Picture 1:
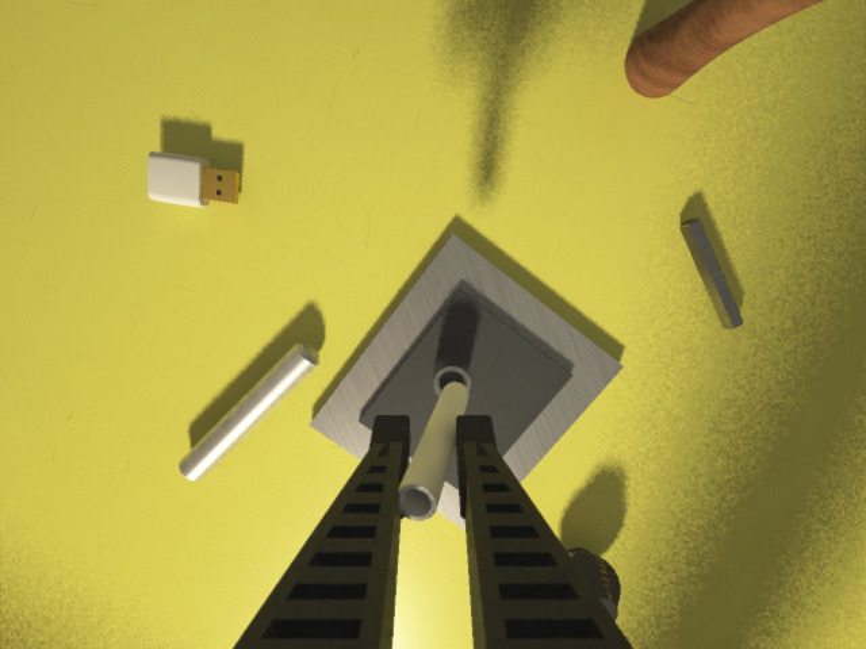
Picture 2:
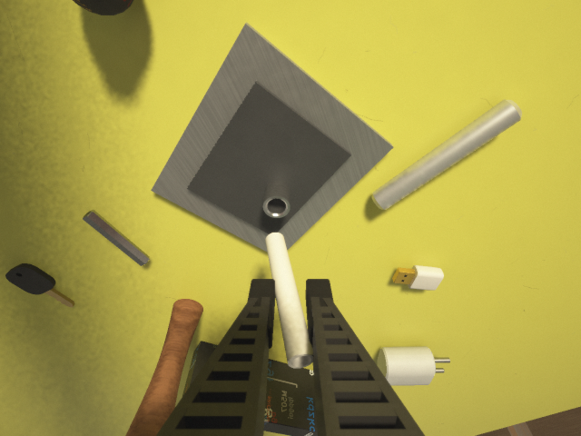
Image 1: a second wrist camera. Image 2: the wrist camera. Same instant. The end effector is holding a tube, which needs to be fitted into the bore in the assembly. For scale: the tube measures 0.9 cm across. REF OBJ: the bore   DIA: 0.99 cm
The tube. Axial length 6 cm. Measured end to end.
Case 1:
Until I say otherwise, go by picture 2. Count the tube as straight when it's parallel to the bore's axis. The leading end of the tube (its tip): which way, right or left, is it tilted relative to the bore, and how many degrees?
Left, 10.5°
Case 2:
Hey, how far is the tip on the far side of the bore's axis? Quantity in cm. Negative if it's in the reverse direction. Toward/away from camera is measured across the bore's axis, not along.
0.39
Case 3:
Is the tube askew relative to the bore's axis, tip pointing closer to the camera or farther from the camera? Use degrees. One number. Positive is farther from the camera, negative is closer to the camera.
1.4
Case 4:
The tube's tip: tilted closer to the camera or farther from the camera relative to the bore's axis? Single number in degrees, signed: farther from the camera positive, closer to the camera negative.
1.4
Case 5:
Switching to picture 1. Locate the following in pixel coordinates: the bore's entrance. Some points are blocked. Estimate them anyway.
[452, 384]
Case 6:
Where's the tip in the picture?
[455, 394]
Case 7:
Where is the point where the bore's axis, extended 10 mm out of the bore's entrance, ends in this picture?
[453, 393]
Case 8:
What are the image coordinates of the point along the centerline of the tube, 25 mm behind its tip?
[443, 427]
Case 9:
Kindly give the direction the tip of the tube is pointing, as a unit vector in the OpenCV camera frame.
[0.18, -0.22, 0.96]
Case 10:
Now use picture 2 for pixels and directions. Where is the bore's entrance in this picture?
[276, 207]
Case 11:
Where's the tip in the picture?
[274, 239]
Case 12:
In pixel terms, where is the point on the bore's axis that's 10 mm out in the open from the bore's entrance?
[275, 219]
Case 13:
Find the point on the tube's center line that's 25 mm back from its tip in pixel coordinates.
[283, 279]
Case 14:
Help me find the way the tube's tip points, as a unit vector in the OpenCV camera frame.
[-0.18, -0.60, 0.78]
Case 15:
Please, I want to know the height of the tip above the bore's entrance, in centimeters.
2.08
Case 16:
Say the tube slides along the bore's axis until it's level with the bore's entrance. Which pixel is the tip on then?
[276, 213]
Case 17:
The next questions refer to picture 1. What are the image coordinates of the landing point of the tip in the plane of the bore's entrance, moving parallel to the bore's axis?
[452, 374]
